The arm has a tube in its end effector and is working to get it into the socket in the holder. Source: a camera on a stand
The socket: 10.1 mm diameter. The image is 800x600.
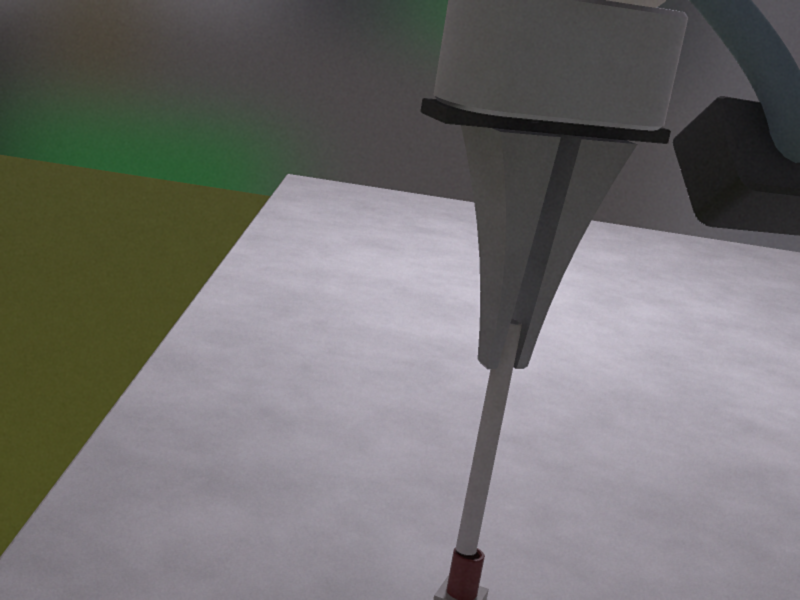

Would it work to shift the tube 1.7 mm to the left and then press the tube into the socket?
No. That move goes the wrong way. Move the tube 1.7 mm to the right. Then push it straight in.
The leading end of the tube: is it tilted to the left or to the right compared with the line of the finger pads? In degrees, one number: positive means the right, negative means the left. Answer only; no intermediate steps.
-1
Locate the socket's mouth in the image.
(469, 552)
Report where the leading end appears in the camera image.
(465, 549)
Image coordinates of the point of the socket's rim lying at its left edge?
(458, 550)
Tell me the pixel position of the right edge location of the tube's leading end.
(476, 551)
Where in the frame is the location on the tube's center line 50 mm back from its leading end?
(486, 448)
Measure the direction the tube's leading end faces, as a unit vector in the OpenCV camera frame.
[-0.16, 0.95, 0.27]
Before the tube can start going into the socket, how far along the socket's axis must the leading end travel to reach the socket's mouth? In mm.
1.3 mm
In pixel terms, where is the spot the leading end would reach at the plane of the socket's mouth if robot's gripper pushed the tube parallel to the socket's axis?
(465, 552)
